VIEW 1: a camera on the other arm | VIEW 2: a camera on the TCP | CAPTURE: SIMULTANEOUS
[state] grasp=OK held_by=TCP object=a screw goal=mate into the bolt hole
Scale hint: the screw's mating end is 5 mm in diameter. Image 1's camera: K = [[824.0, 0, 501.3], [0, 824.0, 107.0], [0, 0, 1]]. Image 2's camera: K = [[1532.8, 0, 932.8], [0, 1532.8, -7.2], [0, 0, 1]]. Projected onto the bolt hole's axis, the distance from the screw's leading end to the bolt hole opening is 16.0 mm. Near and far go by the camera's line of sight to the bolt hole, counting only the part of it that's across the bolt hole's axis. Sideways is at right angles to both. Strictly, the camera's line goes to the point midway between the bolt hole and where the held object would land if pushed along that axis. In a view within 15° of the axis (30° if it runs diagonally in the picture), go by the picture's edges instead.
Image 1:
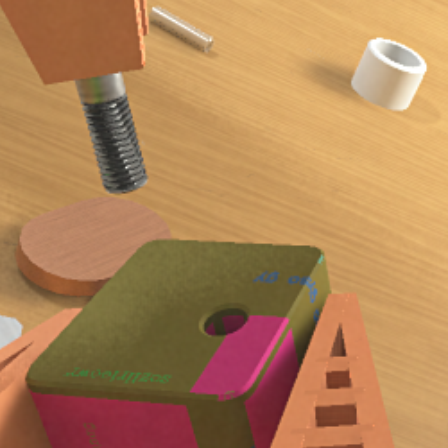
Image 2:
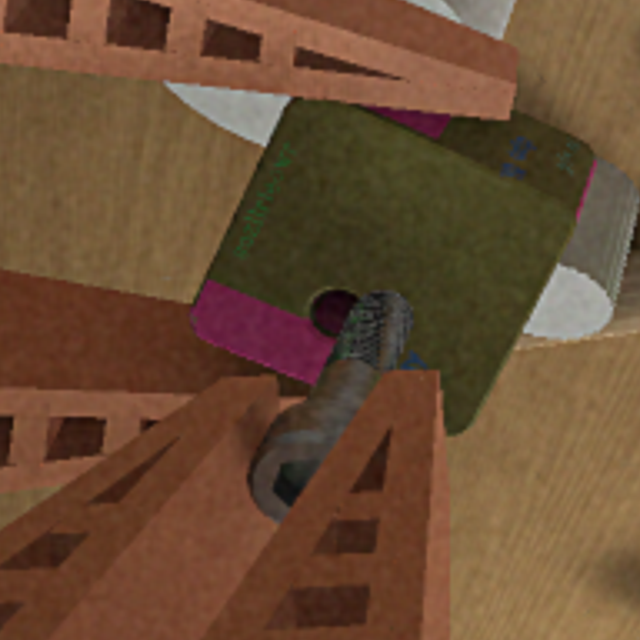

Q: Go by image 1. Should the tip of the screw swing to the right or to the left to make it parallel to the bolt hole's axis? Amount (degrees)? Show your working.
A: Tip at (126, 184)
10 mm back along its center line: (106, 107)
If it were straight, that would be at (104, 109)
The difference has a component of 1.8 px to the right
At about 9.66 px/mm, that's 1.8 / 9.66 = 0.2 mm
Its rear end leans asin(0.2 / 10) = 1° that way, so its tip points to the left
Final answer: right, 1°

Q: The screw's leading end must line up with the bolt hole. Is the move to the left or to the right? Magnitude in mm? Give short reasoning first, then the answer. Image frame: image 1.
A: Tip at (126, 184), bolt hole at (224, 319)
Gap along the axis ≈ 16.0 mm
Pushed straight in, it lands at (157, 292)
Its miss has a component of 58.3 px to the left
Scale that way ≈ 8.76 px/mm
Offset = 58.3 / 8.76 = 6.7 mm
Final answer: right, 6.7 mm

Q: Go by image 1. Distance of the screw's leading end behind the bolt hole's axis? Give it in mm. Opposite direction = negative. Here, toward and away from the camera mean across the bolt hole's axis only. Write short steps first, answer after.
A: Image 1: tip at (126, 184), bolt hole at (224, 319)
Image 2: tip at (383, 315), bolt hole at (336, 316)
Let g be the gap along the axis, d the offset away from image 1's camera, and s the offset to the right in image 1
s ≈ -6.6 mm
In image 1 it looks 18.6 mm out along the axis: 0.8 g + 0.59 d + 0.02 s = 18.6
In image 2 it looks -1.7 mm out along the axis: 0.51 g - 0.56 d + 0.65 s = -1.7
Solving: g = 16.0 mm, d = 10.0 mm
Final answer: 10.0

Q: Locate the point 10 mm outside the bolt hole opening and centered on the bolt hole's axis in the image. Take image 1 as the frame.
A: (208, 250)

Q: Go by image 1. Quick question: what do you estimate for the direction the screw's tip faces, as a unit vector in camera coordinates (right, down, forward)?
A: [0.05, 0.92, 0.40]

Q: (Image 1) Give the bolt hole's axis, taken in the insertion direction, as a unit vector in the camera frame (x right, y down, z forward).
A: [0.05, 0.90, 0.43]

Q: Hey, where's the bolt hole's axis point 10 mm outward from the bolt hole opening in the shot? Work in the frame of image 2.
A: (304, 369)

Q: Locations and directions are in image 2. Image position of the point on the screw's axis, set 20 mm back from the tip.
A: (321, 449)

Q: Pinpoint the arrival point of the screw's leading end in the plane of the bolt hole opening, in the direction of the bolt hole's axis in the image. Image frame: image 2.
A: (427, 235)
